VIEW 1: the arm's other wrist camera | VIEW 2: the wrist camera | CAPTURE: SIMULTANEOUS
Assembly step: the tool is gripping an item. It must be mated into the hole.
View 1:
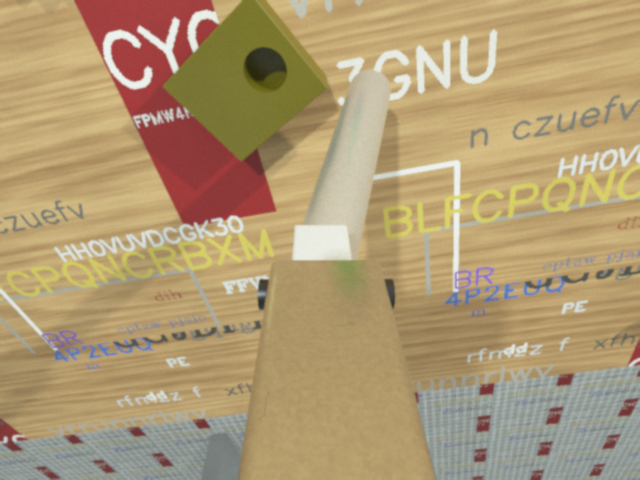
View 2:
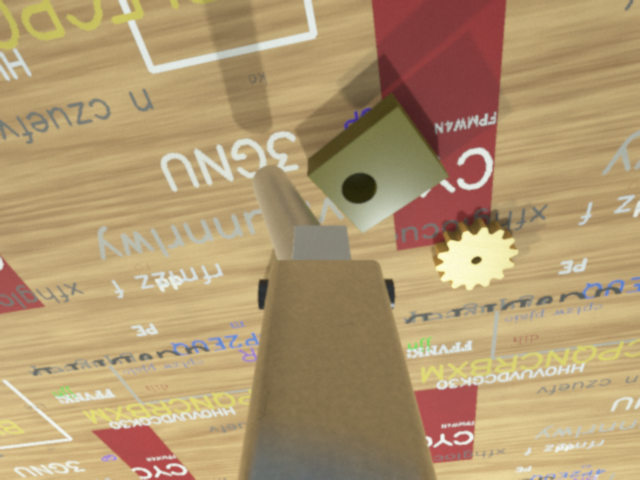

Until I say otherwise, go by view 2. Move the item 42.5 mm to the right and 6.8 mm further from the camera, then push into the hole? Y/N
No. Tilt the item's tail end 13° to the left and 13° further from the camera, pivoting on its tip. Then make that move, and slide it straight in.
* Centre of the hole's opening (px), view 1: (265, 70)
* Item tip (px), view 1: (369, 90)
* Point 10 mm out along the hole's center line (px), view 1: (262, 77)
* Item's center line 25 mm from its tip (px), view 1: (360, 124)
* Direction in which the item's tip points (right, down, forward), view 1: [0.22, -0.74, 0.63]
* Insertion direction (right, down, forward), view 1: [-0.02, -0.60, 0.80]
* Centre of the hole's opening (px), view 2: (359, 188)
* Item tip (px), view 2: (270, 183)
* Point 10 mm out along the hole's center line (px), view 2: (361, 199)
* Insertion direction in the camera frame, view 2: [-0.02, -0.60, 0.80]
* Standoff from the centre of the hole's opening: 5.4 mm
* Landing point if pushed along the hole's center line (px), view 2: (271, 177)
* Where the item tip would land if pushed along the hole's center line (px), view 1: (368, 86)
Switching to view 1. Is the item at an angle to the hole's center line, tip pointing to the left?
No
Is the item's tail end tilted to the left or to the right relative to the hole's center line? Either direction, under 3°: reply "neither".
Left
